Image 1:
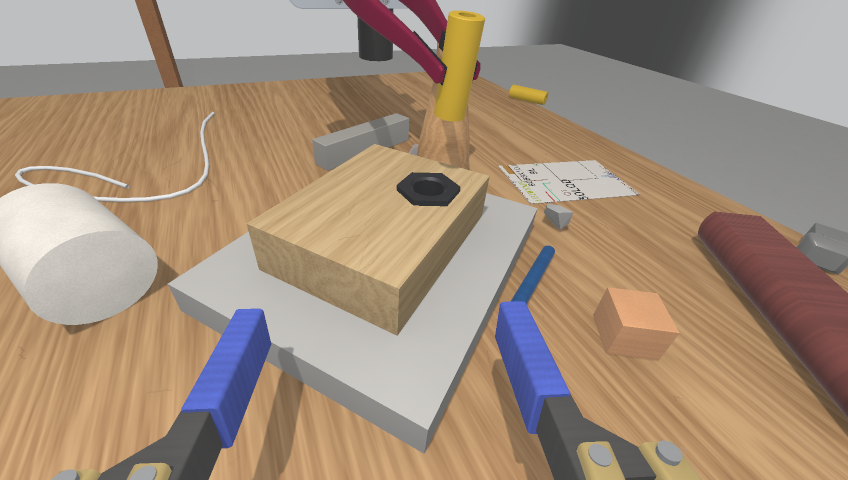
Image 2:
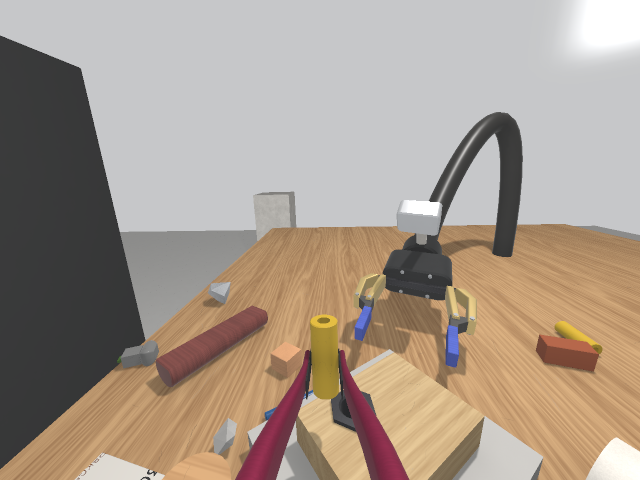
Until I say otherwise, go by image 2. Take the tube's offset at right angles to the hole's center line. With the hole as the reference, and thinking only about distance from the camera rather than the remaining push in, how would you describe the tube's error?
Closer to the camera than the target
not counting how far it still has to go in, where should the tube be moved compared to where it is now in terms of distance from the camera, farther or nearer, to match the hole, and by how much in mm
farther, 16 mm
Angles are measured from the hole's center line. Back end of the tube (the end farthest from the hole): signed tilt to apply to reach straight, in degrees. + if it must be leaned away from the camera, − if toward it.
-6°
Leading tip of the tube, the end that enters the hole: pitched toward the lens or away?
Toward the lens
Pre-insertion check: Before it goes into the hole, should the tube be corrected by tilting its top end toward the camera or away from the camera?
Its top end should be tilted 6° toward the camera.
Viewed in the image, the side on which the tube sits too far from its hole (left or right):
Left
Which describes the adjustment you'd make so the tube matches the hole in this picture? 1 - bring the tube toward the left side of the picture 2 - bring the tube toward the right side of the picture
2
